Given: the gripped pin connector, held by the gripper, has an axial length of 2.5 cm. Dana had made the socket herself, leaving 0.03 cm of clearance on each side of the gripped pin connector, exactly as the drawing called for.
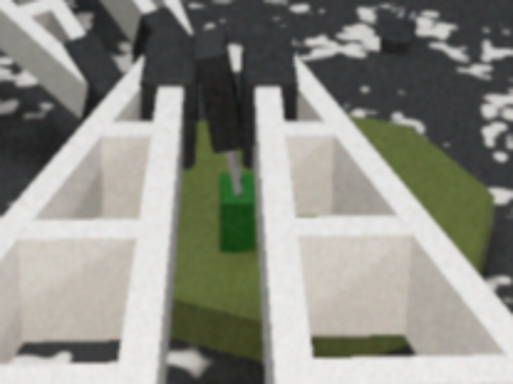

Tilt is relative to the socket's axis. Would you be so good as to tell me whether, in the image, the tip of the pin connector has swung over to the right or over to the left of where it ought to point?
It has swung 10° over to the right.
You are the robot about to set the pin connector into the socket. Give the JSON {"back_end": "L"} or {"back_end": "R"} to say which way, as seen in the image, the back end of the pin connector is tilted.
{"back_end": "L"}
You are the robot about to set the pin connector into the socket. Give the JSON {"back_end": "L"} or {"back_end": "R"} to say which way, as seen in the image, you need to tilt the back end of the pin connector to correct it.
{"back_end": "R"}
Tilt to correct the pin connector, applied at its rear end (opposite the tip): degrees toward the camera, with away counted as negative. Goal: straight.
-7°
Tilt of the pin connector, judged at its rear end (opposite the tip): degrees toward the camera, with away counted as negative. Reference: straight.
7°
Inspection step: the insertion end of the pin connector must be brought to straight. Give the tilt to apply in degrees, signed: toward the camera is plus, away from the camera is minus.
7°
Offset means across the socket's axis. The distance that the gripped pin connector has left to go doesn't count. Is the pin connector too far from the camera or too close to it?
Too close to the camera, by 18.8 mm.
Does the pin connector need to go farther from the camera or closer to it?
Farther from the camera, by 18.8 mm.
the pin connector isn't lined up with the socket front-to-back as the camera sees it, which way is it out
forward, toward the camera
